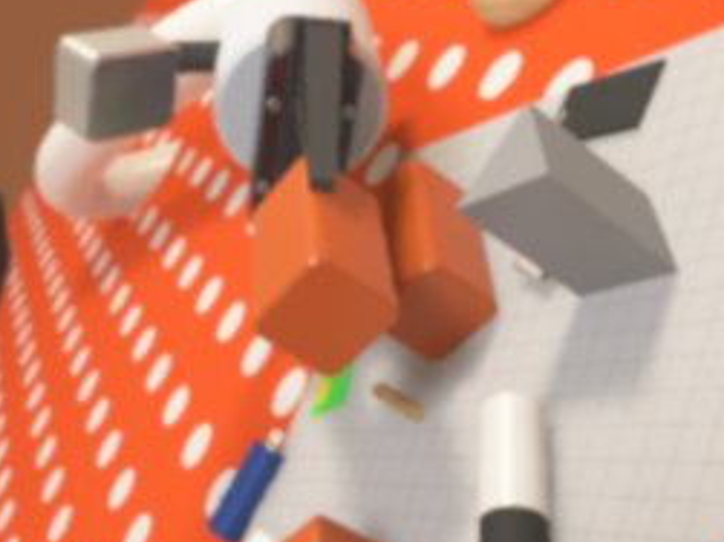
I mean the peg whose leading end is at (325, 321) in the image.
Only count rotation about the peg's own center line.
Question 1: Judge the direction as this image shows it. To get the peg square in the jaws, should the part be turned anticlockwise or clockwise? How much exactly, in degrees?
31° anticlockwise
